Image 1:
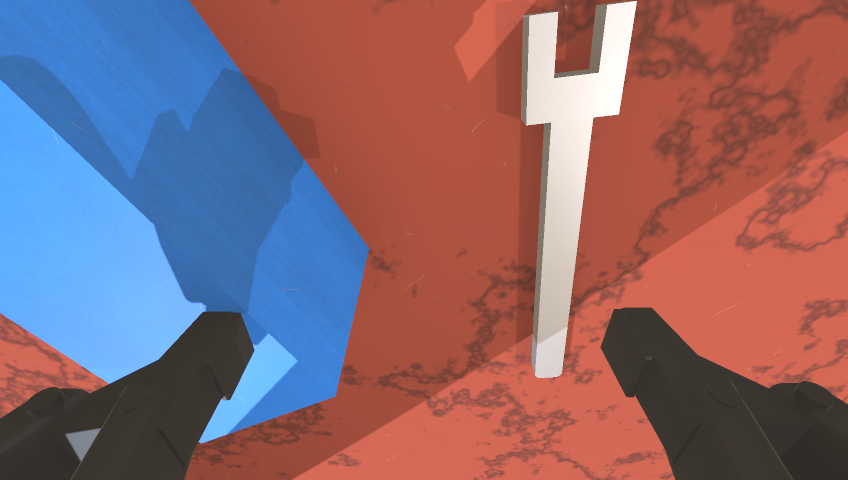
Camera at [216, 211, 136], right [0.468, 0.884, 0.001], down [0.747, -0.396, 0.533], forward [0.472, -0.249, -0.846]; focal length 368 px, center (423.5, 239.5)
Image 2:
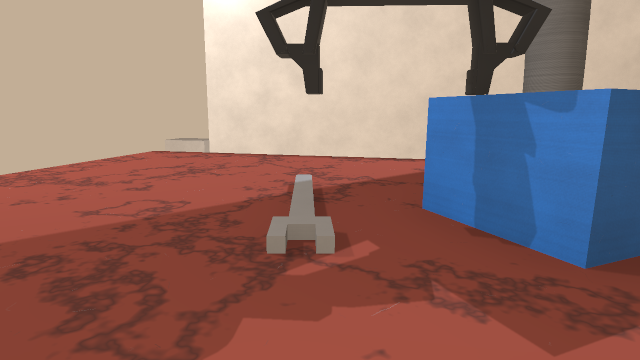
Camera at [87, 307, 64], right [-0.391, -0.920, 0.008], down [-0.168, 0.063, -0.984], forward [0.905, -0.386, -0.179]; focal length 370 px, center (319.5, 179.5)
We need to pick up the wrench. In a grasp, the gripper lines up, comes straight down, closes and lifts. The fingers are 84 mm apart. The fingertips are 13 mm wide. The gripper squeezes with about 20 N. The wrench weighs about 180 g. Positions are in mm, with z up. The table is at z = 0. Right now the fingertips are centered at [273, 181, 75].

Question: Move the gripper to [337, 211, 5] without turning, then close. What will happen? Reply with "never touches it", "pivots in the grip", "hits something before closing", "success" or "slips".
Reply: success

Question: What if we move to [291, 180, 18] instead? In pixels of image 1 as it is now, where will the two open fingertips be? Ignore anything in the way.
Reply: [337, 253] and [553, 250]

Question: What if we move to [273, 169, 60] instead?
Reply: [235, 308] and [539, 305]

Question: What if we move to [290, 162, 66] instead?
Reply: [251, 368] and [540, 366]

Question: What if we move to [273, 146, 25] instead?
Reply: [229, 264] and [455, 262]

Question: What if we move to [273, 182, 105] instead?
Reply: [178, 468] and [691, 464]

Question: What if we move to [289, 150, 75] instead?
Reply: [201, 405] and [504, 402]

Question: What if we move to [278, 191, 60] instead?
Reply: [310, 290] and [623, 287]

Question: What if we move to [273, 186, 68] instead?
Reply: [274, 305] and [615, 302]
